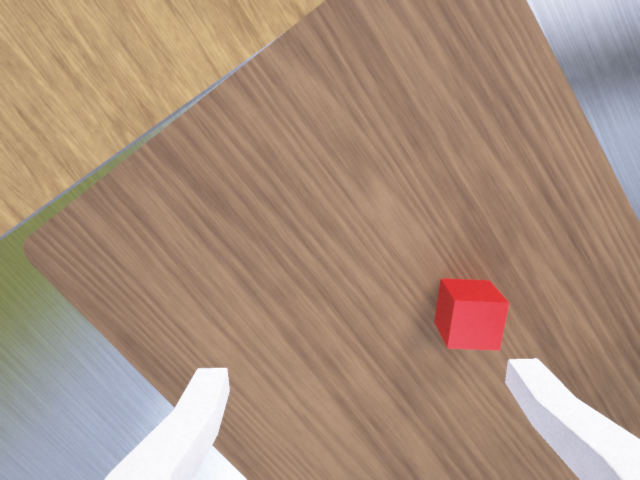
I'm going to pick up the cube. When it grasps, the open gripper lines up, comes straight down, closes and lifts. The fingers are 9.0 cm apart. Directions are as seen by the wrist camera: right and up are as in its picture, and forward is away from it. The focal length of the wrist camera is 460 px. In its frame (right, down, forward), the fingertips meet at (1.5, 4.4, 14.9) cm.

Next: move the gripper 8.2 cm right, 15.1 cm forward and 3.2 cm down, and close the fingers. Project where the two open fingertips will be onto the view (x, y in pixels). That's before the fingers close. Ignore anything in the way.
(400, 358) and (537, 354)

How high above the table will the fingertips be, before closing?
2.2 cm

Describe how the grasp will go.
The fingers miss it, and close on air.

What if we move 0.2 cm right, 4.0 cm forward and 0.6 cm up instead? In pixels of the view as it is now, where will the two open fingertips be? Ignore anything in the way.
(252, 336) and (471, 330)

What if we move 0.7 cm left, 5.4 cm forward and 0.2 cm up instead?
(236, 338) and (440, 332)
